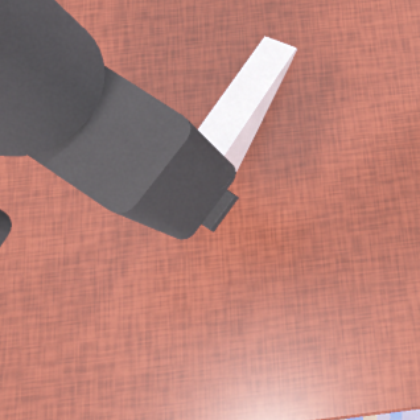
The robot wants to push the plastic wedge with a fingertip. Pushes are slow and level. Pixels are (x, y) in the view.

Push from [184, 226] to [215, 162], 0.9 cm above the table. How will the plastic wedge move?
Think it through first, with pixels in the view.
In the view, it goes mostly up.
The center of mass is at [237, 117].
The push's line passes through the center of mass.
Pushing up, through the center of mass, slides it with almost no turn.
Answer: It slides along with almost no turn.
